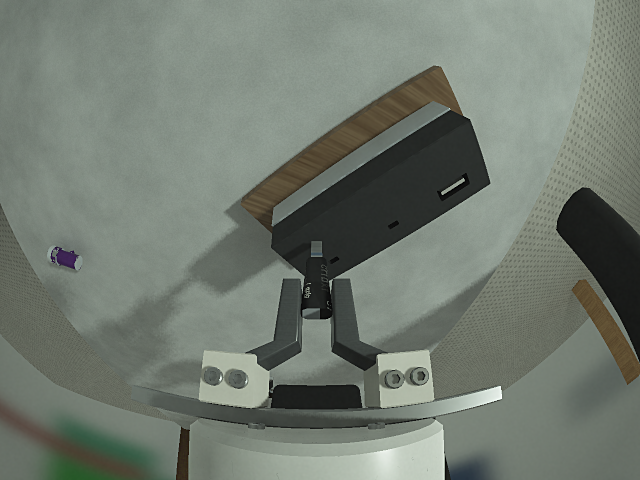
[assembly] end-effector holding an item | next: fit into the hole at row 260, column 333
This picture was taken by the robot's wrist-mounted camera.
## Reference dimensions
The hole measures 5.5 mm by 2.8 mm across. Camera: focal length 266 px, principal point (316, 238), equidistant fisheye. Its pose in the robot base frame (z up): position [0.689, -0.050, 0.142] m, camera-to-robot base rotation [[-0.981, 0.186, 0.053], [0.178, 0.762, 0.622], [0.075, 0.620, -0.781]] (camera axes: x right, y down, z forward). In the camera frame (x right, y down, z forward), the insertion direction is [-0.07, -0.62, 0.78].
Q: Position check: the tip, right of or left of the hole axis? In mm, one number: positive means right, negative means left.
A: -6.9
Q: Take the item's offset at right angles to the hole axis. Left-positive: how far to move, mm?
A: -6.9 mm
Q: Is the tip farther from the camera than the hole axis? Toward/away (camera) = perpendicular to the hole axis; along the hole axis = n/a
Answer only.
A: No
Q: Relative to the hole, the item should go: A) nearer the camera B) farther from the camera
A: B
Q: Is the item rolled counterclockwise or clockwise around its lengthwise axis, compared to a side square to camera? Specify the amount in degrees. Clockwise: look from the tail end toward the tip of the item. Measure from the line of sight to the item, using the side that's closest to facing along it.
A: Can't tell exactly from this view: probably between 28° clockwise and 6° counterclockwise. A closer look or another angle would help.
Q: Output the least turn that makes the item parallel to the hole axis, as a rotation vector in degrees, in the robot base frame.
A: [2, -5, 0]
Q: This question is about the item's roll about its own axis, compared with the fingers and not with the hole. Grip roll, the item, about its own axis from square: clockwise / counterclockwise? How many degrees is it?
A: Can't tell exactly from this view: somewhere between 20° clockwise and 13° counterclockwise. I'd look again from closer, or from another side.
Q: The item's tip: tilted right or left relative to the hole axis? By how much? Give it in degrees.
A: 5° right
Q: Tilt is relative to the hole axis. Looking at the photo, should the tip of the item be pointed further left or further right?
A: It should be pointed further left.
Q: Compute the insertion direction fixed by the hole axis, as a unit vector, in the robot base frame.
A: [0.00, 0.00, -1.00]
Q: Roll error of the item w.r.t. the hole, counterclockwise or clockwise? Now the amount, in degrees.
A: Unclear from this view: probably between 57° clockwise and 23° clockwise. I'd look again from closer, or from another side.
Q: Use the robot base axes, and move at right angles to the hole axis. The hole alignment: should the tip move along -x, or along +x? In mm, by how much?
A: 6.2 mm -x
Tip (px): (316, 242)
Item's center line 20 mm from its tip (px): (316, 276)
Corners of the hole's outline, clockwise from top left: (327, 261), (336, 256), (339, 259), (330, 264)
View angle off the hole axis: 44°
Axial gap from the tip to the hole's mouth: 2.2 mm
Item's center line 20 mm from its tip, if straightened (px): (320, 274)
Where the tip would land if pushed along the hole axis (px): (316, 239)
